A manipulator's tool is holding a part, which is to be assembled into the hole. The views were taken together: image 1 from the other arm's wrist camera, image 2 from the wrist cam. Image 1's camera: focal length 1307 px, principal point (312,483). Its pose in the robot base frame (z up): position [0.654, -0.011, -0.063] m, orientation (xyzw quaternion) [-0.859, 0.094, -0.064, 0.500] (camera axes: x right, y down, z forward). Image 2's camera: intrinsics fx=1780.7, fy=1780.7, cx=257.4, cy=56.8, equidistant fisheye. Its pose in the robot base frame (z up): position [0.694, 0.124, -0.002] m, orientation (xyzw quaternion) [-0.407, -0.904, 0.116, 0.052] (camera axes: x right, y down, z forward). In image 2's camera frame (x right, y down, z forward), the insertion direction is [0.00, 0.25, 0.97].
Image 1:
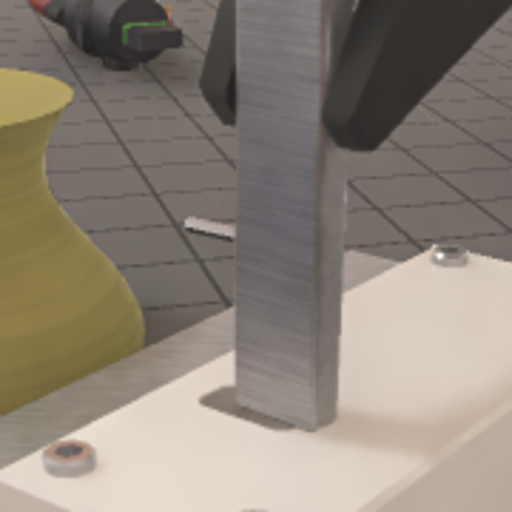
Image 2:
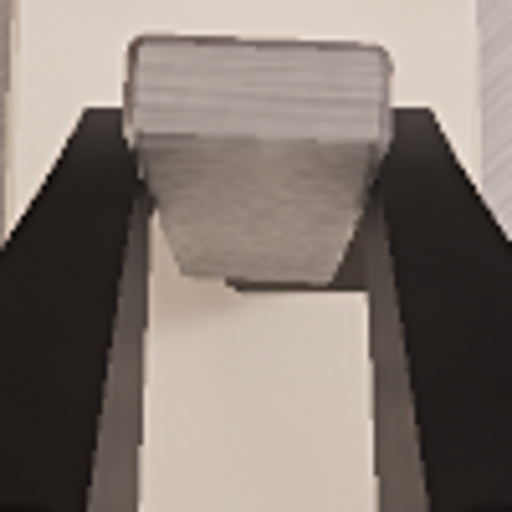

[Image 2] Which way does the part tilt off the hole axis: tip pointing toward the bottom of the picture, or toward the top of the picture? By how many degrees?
up, 1°

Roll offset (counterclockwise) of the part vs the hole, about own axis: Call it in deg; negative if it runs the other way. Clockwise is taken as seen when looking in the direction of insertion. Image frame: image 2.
-2

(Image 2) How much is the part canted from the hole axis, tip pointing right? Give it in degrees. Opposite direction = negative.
0
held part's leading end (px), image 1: (285,413)
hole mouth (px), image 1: (256,406)
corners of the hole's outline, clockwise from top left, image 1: (192,401), (229,381), (321,411), (286,433)
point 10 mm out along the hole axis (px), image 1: (256,320)
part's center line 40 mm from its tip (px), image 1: (294,21)
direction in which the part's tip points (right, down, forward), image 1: [-0.03, 0.88, 0.47]
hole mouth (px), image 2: (311,245)
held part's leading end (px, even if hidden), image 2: (257,247)
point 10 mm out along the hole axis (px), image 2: (316,222)
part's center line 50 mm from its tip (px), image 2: (257,103)
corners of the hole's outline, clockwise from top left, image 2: (221,201), (401,200), (402,290), (221,290)
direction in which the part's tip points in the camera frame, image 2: [0.00, 0.23, 0.97]
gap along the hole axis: 0.2 mm
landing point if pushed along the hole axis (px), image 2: (257,247)
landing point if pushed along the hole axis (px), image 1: (285,415)
